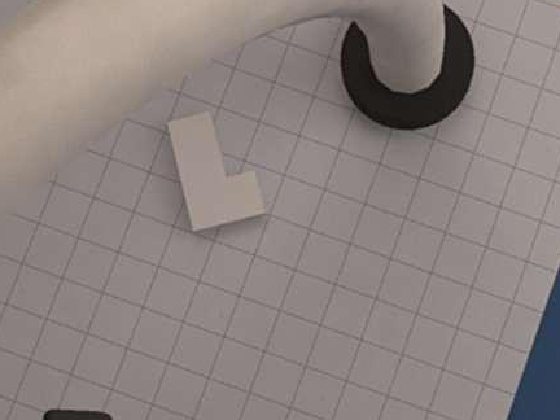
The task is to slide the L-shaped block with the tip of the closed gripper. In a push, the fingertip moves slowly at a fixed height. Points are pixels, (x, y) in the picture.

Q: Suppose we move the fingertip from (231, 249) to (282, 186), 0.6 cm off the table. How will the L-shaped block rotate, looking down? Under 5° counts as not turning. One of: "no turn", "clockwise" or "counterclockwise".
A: counterclockwise
